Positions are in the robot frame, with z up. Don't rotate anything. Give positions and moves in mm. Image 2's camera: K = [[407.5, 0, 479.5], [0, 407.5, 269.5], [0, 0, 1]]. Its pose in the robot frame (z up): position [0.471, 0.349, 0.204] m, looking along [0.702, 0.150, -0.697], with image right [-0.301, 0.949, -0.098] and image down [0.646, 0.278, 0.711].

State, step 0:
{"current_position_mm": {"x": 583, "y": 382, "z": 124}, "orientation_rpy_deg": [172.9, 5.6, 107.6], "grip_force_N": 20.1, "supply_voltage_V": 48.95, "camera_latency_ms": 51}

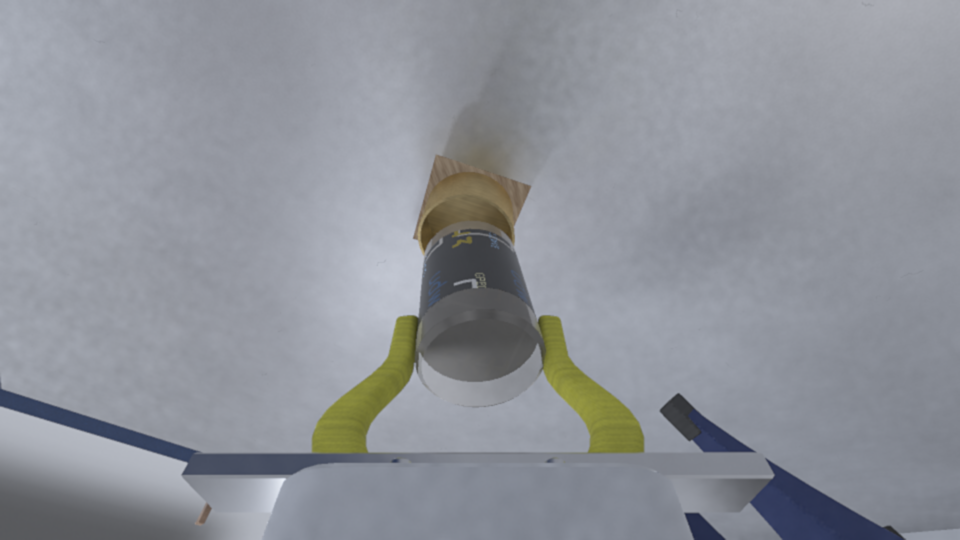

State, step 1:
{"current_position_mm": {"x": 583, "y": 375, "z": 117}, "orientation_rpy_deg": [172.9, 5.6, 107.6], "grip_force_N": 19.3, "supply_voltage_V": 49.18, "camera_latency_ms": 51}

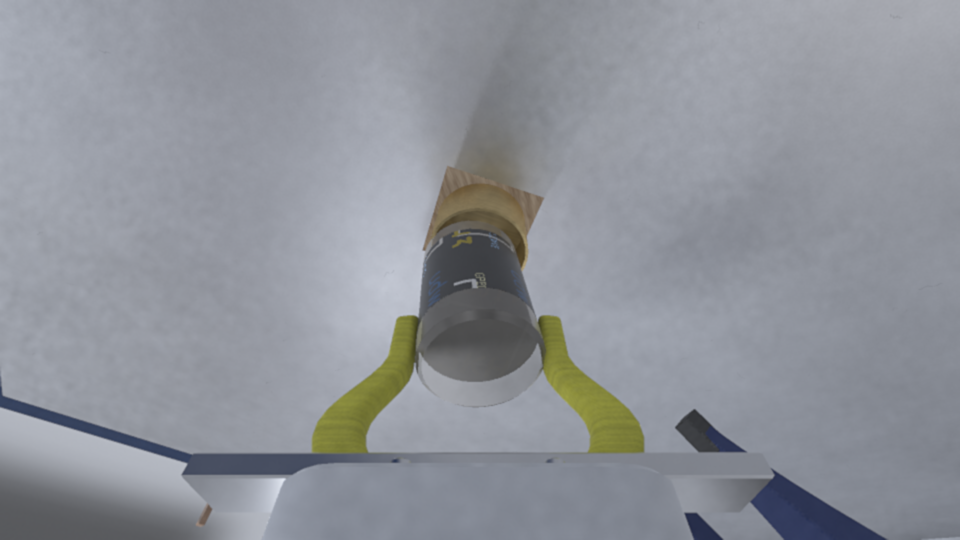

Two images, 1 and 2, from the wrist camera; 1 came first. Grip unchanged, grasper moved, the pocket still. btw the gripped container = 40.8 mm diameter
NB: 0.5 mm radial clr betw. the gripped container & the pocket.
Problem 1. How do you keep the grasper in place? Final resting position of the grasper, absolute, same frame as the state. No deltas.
{"x": 583, "y": 375, "z": 117}
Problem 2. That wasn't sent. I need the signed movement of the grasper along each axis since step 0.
{"x": 0, "y": -7, "z": -7}
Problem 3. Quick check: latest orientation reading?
[172.9, 5.6, 107.6]
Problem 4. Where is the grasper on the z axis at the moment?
117
